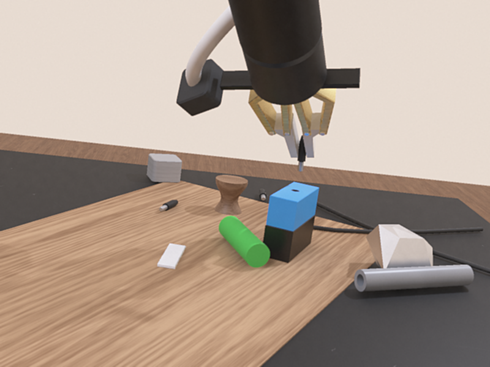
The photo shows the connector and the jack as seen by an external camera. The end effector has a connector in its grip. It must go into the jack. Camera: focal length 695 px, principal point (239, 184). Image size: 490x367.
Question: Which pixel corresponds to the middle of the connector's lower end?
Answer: (300, 171)

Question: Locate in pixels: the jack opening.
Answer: (295, 190)

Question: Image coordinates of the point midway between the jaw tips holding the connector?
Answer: (303, 149)

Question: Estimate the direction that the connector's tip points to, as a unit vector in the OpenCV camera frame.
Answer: [-0.09, 0.96, 0.25]

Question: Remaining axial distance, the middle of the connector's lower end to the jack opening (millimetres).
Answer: 11.1 mm

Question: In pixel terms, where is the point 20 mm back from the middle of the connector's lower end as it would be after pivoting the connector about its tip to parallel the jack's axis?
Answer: (302, 152)

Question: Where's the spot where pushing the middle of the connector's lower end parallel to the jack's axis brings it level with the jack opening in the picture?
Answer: (298, 181)

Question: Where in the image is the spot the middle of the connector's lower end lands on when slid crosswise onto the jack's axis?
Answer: (296, 179)

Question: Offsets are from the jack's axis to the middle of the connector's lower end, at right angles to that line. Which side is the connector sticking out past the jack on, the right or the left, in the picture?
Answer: right

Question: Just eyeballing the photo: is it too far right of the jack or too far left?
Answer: It's too far right.

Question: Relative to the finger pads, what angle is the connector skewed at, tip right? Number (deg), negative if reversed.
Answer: -7

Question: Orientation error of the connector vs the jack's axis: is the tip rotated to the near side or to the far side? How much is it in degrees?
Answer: Can't tell exactly from this view: somewhere between 11° to the near side and 19° to the far side. I'd look again from closer, or from another side.

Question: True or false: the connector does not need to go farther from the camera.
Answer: True

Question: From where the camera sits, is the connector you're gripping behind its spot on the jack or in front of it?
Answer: Behind

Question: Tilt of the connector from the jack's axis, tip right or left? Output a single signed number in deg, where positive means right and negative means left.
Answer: 2

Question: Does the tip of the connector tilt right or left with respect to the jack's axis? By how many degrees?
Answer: 2° right
